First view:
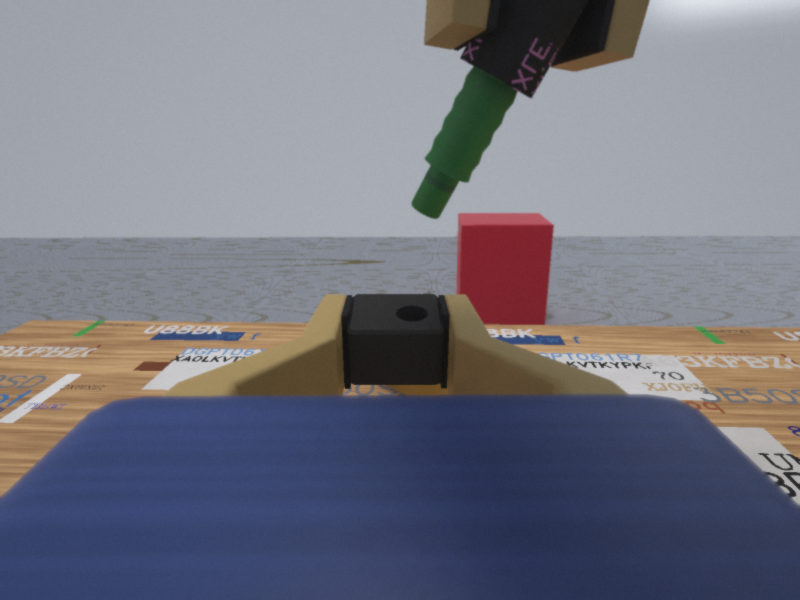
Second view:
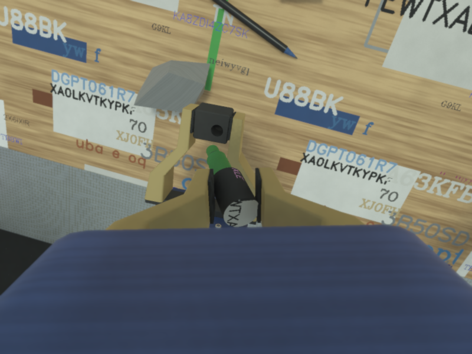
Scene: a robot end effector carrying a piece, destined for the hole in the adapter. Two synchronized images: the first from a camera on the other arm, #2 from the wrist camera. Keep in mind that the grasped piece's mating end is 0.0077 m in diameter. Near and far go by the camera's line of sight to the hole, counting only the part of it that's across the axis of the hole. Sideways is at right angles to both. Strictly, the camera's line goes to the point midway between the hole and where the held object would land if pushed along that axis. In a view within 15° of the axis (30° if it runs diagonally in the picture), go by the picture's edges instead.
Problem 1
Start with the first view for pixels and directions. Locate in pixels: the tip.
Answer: x=424, y=210

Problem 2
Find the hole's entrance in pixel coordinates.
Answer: x=411, y=313

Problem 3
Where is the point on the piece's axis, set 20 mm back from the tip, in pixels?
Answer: x=466, y=133

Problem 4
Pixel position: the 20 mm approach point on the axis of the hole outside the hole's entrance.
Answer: x=413, y=244

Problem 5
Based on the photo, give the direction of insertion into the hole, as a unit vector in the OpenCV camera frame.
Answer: [0.00, 0.88, 0.47]

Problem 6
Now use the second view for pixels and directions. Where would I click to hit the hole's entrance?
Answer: x=216, y=130

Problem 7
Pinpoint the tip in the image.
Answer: x=212, y=150

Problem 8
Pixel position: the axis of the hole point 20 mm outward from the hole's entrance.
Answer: x=210, y=142

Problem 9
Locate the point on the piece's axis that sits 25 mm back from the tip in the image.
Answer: x=222, y=173

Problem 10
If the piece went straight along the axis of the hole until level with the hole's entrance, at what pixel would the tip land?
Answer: x=220, y=132

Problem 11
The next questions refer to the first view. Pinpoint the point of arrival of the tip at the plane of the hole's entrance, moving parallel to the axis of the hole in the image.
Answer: x=422, y=314

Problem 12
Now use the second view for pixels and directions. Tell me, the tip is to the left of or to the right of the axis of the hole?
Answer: right

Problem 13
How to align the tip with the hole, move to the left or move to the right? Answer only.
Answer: left

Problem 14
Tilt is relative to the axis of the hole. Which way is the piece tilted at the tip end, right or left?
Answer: Left

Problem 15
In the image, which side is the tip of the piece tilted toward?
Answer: Left
